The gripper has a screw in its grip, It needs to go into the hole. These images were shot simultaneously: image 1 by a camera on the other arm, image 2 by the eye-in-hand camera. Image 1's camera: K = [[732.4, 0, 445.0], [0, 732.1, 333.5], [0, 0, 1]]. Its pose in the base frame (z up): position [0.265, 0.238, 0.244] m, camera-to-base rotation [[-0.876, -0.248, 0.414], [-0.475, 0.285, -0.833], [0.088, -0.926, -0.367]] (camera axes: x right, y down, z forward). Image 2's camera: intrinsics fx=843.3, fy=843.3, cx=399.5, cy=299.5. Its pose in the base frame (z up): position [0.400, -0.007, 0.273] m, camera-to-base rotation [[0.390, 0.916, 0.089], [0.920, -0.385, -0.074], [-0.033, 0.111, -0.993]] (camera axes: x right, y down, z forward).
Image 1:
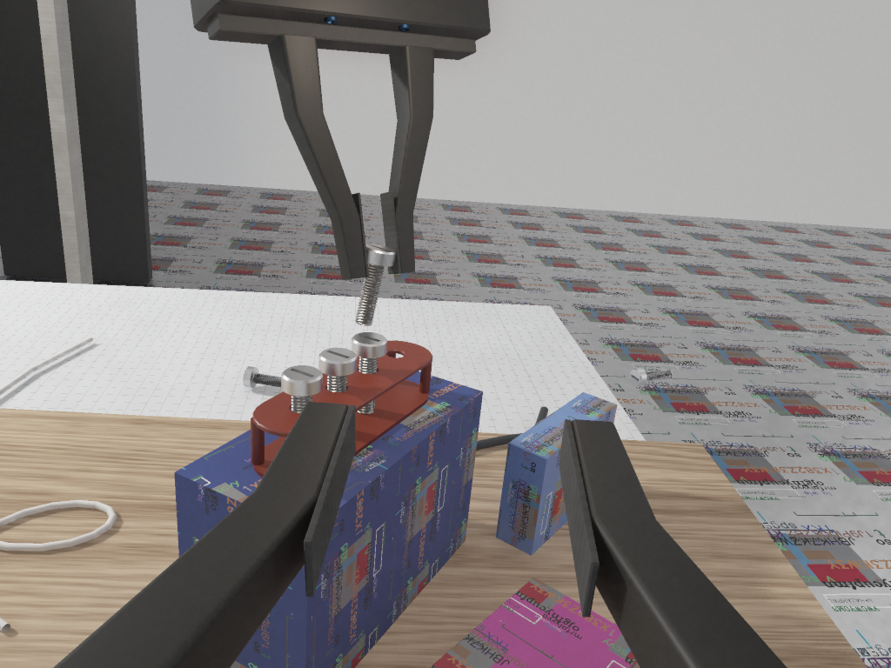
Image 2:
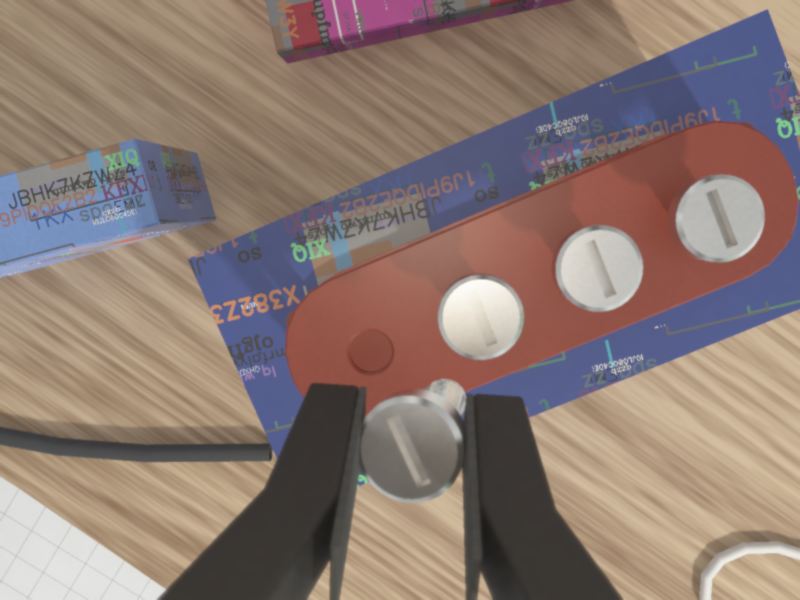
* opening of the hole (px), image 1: (395, 353)
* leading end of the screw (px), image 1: (363, 323)
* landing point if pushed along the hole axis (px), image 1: (361, 354)
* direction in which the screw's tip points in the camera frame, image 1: [-0.23, 0.93, 0.28]
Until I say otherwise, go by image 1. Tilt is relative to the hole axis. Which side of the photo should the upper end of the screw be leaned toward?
The left.
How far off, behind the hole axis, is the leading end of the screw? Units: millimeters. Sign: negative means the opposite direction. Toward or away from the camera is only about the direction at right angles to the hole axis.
-3.3
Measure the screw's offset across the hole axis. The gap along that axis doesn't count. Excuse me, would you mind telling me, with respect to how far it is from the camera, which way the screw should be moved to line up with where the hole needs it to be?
Farther from the camera
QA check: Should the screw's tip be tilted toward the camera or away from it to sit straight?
The tip should be tilted 4° away from the camera.
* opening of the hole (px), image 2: (370, 352)
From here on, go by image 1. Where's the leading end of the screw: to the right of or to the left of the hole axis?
left
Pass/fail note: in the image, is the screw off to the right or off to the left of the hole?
Off to the left
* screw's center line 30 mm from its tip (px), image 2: (414, 442)
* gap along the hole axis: 15.1 mm
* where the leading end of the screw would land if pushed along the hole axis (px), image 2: (443, 382)
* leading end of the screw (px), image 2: (445, 400)
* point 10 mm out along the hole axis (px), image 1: (396, 333)
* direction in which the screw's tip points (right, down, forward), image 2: [0.20, -0.09, 0.98]
